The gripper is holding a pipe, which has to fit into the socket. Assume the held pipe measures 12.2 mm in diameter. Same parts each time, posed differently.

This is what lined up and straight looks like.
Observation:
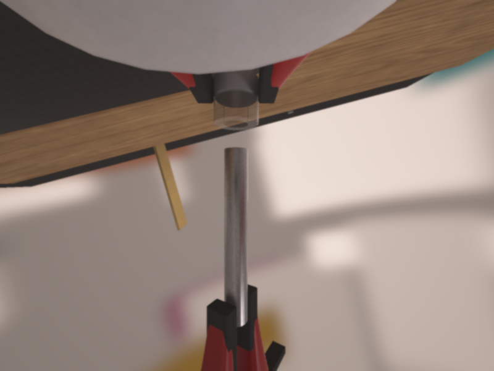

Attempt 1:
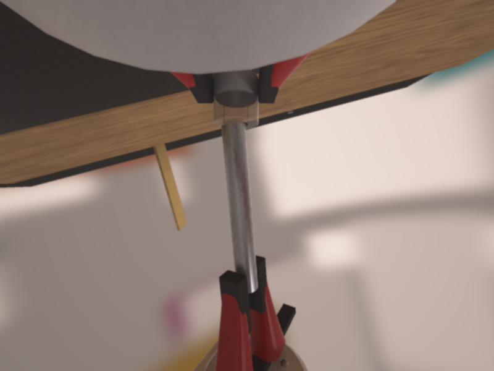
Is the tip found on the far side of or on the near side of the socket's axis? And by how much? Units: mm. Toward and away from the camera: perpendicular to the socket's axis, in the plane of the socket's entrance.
near side, 2.0 mm
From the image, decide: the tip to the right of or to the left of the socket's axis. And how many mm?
left, 1.5 mm
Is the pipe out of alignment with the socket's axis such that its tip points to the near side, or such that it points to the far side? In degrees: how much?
near side, 6°
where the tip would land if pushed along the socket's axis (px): (233, 123)

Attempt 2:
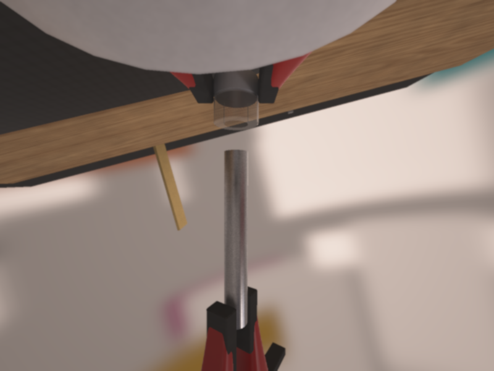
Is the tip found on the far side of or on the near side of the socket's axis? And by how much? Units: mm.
0.0 mm
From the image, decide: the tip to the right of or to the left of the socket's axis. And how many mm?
0.0 mm
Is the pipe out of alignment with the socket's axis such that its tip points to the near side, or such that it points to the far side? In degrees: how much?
0°
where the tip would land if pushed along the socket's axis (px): (236, 124)

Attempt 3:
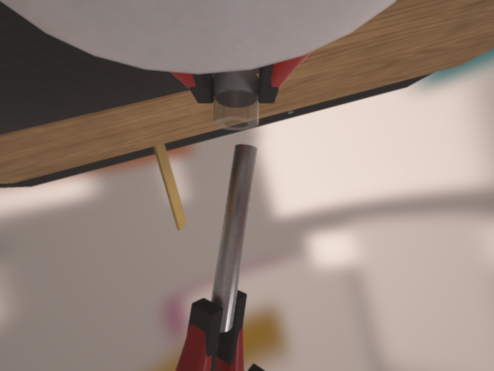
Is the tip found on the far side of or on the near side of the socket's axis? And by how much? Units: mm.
far side, 1.7 mm
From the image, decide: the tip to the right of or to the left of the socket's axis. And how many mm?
right, 5.4 mm
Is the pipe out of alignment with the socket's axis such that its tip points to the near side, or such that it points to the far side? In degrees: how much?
far side, 6°
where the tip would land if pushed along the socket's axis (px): (246, 125)

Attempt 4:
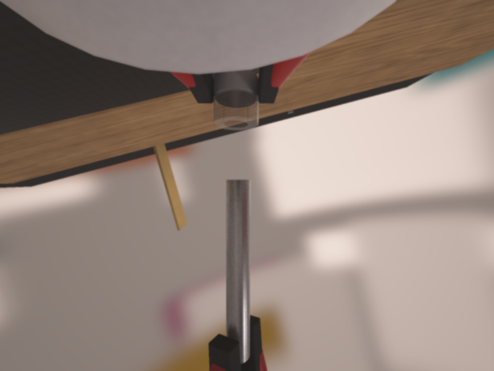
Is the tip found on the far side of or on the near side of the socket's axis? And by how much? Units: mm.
near side, 2.9 mm
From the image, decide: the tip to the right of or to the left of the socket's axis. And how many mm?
right, 1.1 mm
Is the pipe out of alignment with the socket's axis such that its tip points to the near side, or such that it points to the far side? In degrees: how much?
0°
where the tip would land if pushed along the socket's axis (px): (238, 122)

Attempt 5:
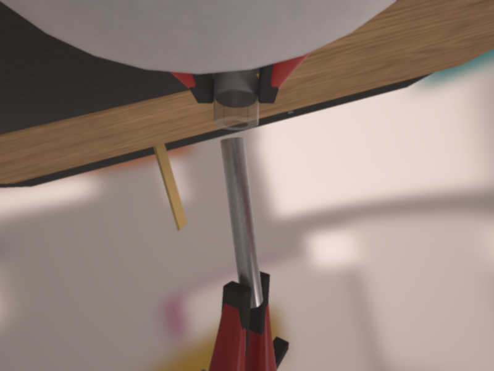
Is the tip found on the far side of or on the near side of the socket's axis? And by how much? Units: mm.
near side, 1.3 mm
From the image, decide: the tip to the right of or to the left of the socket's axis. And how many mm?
left, 2.0 mm
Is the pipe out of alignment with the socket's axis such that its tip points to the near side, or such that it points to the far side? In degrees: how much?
near side, 5°
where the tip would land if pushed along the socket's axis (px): (232, 123)

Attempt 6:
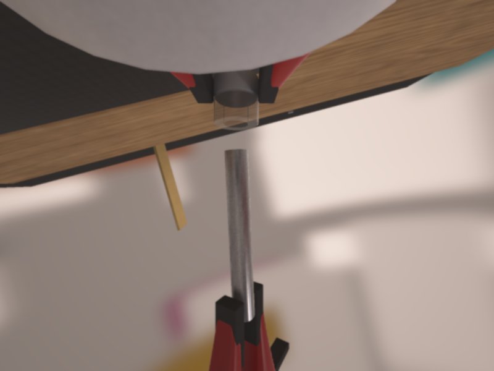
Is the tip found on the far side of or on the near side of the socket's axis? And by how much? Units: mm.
0.0 mm
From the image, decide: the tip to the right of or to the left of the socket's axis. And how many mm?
0.0 mm
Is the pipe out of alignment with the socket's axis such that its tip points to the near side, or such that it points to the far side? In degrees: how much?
near side, 3°
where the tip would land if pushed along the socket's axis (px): (236, 124)

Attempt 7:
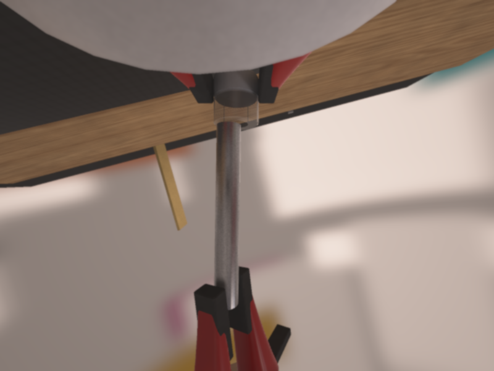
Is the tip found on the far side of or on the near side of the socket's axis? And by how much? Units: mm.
near side, 2.6 mm
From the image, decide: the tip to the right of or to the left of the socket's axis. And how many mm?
left, 3.7 mm
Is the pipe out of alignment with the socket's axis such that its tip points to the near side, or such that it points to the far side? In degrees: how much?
far side, 1°
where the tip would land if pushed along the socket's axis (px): (228, 122)
